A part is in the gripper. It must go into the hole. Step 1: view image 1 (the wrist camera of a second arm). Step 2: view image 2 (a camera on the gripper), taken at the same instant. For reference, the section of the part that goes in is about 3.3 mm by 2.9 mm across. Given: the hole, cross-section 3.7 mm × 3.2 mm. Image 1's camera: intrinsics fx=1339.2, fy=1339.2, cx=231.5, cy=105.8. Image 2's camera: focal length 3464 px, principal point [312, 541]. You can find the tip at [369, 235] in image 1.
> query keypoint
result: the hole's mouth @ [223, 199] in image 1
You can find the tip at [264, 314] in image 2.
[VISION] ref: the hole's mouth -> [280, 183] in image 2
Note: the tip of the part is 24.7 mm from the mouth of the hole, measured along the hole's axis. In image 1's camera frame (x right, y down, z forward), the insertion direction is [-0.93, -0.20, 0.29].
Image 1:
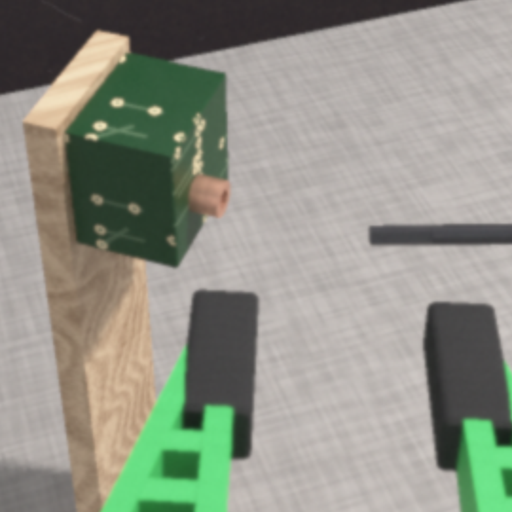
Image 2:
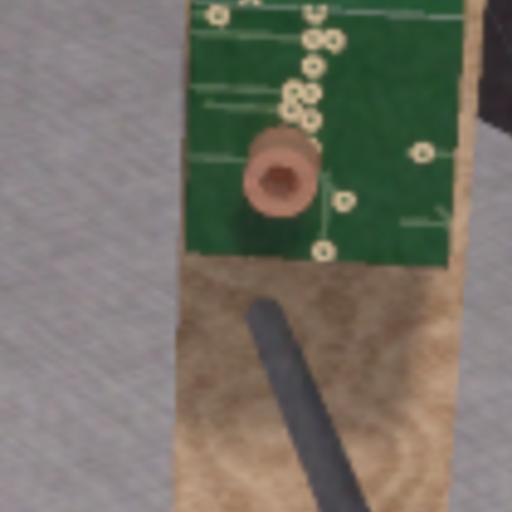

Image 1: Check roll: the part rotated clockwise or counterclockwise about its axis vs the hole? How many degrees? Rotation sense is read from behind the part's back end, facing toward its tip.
Can't tell exactly from this view: probably between 12° clockwise and 19° counterclockwise. I'd look again from closer, or from another side.
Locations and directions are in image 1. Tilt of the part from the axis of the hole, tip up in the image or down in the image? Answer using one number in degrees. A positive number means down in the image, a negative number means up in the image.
14
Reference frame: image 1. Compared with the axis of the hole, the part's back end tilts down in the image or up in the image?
Up
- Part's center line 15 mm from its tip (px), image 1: [465, 234]
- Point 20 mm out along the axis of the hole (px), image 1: [341, 227]
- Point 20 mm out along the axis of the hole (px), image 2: [266, 283]
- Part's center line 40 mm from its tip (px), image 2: [332, 480]
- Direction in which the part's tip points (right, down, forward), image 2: [-0.13, -0.34, 0.93]
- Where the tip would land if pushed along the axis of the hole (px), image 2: [281, 188]
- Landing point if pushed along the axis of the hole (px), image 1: [224, 201]
